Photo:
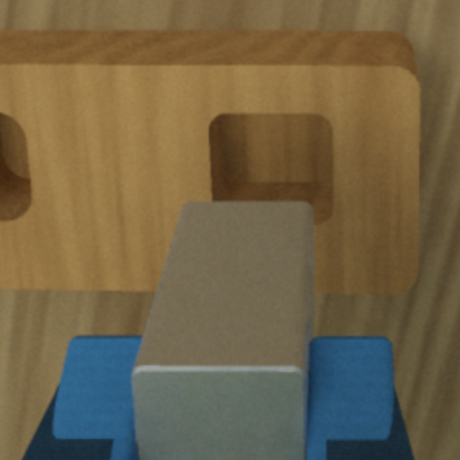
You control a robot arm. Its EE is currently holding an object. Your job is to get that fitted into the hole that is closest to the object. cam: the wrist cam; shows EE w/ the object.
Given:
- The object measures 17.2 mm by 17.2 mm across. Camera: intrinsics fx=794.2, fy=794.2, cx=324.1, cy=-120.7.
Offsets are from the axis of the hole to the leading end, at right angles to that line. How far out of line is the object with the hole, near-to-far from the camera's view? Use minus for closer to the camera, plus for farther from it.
-7 mm
